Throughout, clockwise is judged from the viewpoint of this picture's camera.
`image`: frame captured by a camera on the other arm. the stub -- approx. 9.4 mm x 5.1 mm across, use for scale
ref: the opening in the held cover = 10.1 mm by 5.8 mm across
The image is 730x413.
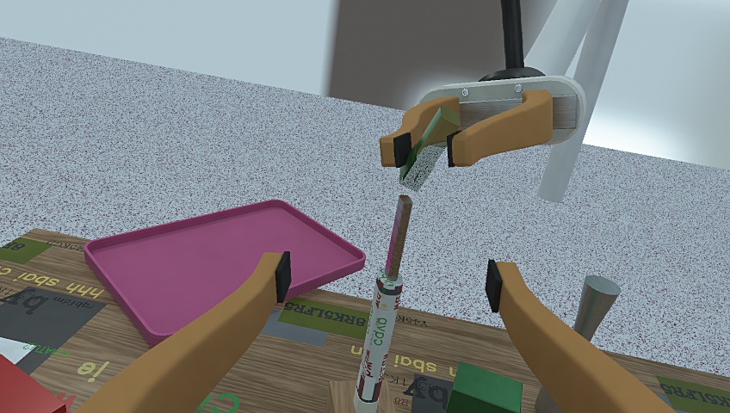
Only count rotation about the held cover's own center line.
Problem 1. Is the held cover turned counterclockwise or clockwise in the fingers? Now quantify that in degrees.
counterclockwise, 23.5 degrees
